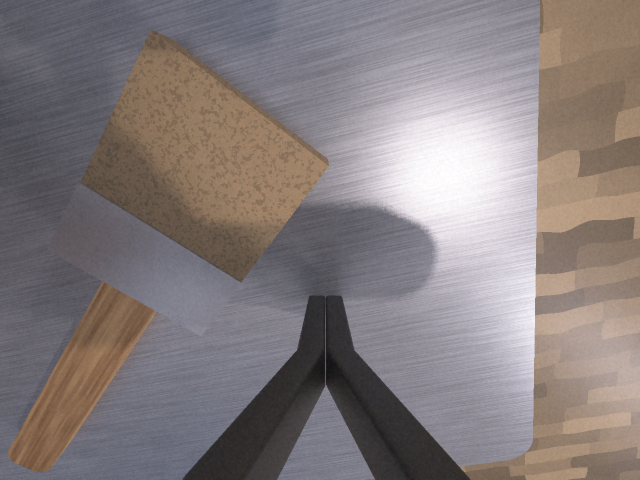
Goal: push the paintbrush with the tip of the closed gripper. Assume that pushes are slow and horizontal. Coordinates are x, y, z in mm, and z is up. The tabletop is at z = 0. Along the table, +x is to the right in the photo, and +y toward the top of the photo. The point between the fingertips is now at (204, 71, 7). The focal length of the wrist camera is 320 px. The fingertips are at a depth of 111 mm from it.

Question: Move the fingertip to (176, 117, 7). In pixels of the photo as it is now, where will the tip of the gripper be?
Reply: (230, 178)

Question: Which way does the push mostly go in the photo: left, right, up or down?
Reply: up

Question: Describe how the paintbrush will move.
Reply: It slides, and turns counterclockwise by about 15° (seen from above).
